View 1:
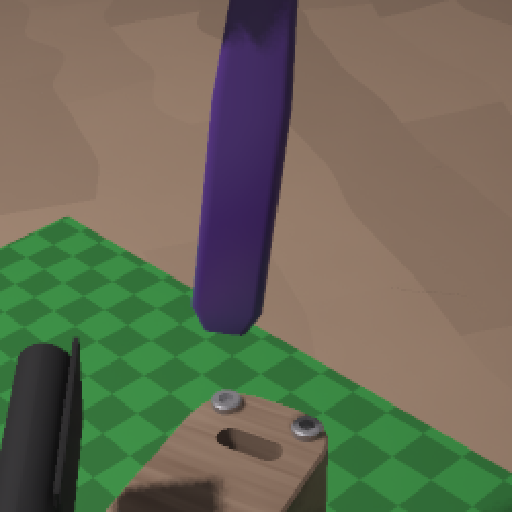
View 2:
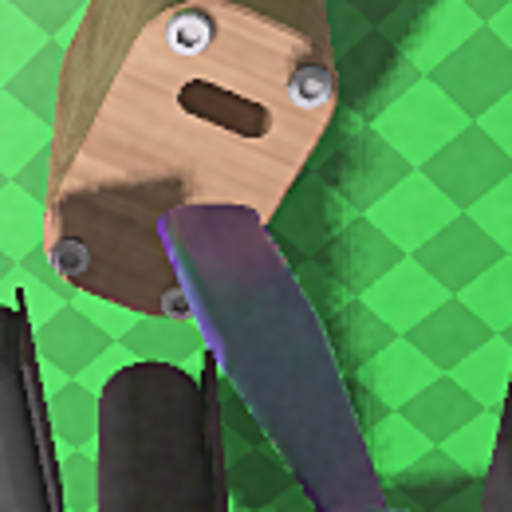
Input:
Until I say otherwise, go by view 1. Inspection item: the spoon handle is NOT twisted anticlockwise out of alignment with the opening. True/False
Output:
False

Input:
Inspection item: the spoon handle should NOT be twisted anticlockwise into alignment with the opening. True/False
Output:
True

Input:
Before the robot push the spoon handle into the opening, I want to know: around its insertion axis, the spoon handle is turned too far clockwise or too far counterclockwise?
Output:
Too far counterclockwise

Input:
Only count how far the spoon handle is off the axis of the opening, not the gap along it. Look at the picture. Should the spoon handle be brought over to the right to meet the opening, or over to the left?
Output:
right

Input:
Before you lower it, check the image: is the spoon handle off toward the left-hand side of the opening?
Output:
Yes

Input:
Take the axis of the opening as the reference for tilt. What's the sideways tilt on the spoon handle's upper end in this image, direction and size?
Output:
Right, 9°

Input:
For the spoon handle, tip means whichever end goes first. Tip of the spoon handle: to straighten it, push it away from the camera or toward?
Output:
Away
